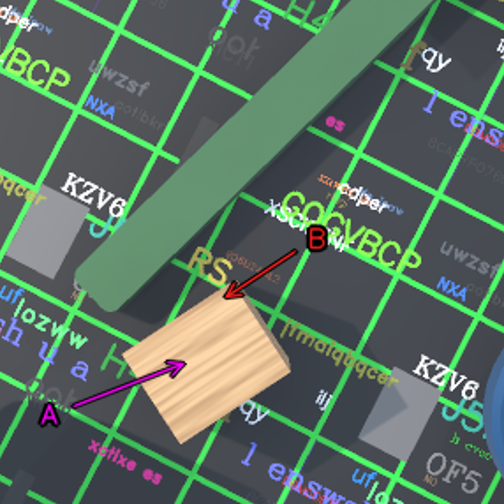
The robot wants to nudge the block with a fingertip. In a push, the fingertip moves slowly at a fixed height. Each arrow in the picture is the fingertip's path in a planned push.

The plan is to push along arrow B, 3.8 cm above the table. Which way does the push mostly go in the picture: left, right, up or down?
left

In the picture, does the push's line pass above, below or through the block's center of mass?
Above it

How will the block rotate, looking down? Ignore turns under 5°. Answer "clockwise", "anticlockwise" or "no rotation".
anticlockwise
